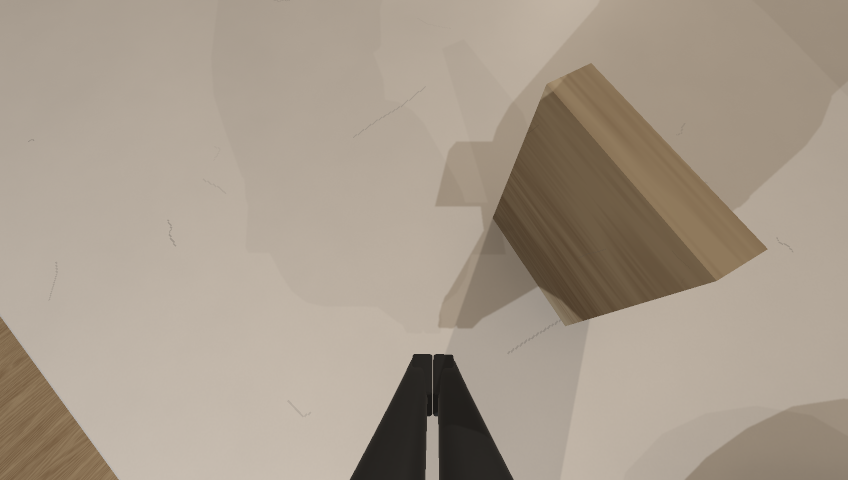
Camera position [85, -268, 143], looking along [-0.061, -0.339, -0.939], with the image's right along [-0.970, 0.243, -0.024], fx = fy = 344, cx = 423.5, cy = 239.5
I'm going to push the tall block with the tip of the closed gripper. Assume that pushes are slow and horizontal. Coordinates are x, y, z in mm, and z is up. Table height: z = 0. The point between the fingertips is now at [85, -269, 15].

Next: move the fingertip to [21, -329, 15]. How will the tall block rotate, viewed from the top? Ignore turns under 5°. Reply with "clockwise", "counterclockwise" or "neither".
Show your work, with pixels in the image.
The push goes from [432, 364] to [544, 177].
In the image, it goes mostly up.
The center of mass is at [574, 227]. Projected to the push's height, it's at [550, 250].
The push's line passes left of the center of mass.
Pushing up, left of the center of mass, turns it clockwise.
Answer: clockwise

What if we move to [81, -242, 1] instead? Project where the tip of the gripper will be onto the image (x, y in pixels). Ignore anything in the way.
[461, 438]

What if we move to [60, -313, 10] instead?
[464, 237]
